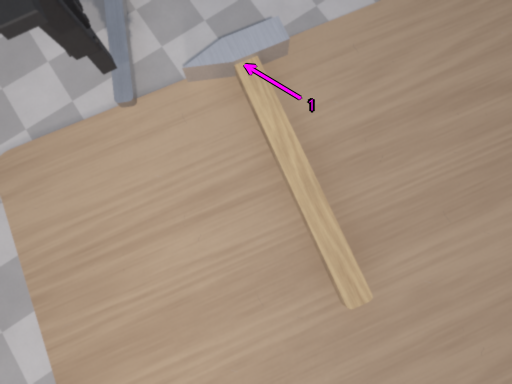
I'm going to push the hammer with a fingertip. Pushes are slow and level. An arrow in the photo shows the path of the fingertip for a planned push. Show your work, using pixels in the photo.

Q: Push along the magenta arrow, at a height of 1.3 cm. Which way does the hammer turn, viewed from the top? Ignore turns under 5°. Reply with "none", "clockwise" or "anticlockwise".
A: Center of mass: (251, 67)
Path: (299, 97) to (246, 65)
Looking along the push, its line passes 0.2 cm left of the center of mass.
The fingertip meets that side 57° from head-on, so it slides along it, and the force ends up left of the center of mass.
That turns it clockwise.
Answer: clockwise
